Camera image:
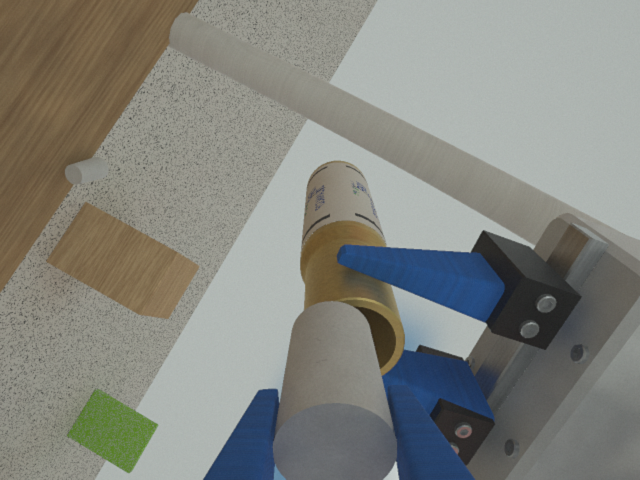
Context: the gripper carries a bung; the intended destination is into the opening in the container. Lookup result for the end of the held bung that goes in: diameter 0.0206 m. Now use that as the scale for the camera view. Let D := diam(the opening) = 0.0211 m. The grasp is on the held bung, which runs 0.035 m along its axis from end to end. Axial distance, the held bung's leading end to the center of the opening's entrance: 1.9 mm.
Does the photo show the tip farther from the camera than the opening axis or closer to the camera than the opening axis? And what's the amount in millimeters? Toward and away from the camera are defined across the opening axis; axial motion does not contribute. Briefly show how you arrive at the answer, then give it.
Tip at (330, 335), opening at (353, 343)
Gap along the axis ≈ 1.9 mm
Pushed straight in, it lands at (330, 331)
Its miss has a component of 13.5 px closer to the camera
Scale that way ≈ 3.41 px/mm
Offset = 13.5 / 3.41 = 4.0 mm
Final answer: Closer, 4.0 mm
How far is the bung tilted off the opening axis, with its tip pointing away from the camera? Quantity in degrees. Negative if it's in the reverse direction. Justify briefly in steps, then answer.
Tip at (330, 335)
30 mm back along its center line: (334, 429)
If it were straight, that would be at (334, 429)
The difference has a component of 0.0 px farther from the camera
At about 4.16 px/mm, that's 0.0 / 4.16 = 0.0 mm
Its rear end leans asin(0.0 / 30) = 0° that way
Final answer: 0
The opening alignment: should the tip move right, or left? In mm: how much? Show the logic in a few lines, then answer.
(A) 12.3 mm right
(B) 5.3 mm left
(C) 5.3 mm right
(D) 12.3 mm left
Tip at (330, 335), opening at (353, 343)
Gap along the axis ≈ 1.9 mm
Pushed straight in, it lands at (330, 331)
Its miss has a component of 21.7 px left
Scale that way ≈ 4.06 px/mm
Offset = 21.7 / 4.06 = 5.3 mm
Final answer: C
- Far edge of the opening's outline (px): (355, 377)
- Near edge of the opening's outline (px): (351, 306)
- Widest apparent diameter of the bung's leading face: 79 px
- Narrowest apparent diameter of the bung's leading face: 66 px
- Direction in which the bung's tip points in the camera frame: [0.00, -0.39, 0.92]
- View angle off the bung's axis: 34°
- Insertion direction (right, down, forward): [0.00, -0.39, 0.92]
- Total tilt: 0°
